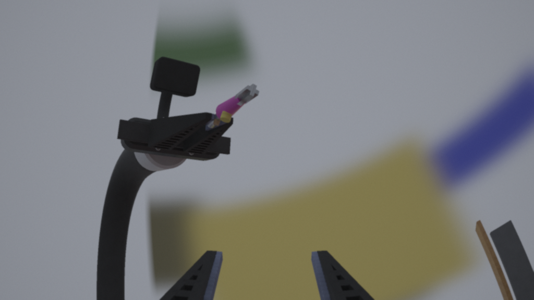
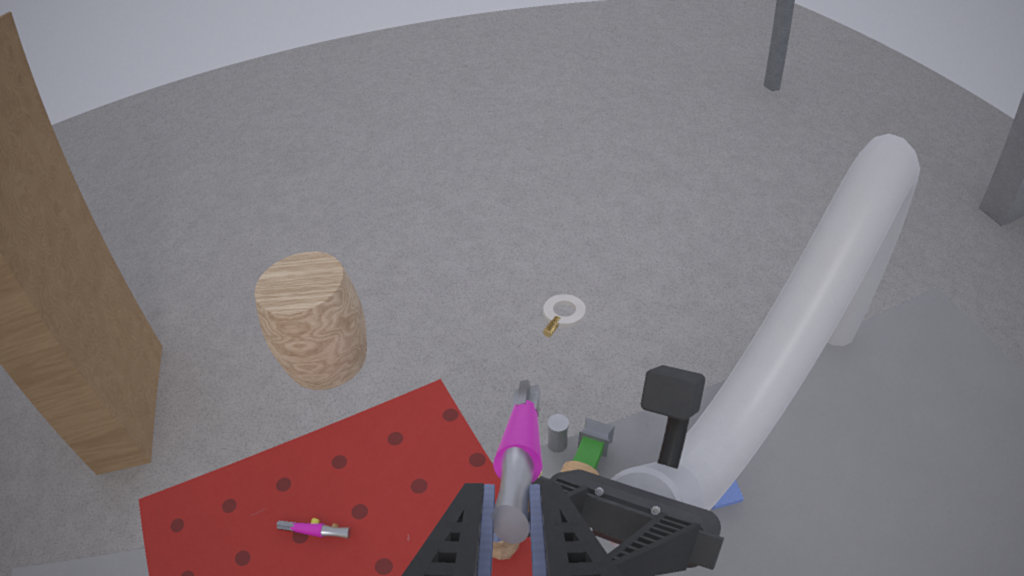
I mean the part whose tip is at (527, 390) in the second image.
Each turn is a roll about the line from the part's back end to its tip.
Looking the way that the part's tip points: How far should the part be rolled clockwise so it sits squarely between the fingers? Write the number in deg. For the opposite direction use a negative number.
+16.2

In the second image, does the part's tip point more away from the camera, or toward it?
away

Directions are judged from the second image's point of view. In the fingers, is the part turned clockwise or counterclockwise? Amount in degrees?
16.2° counterclockwise
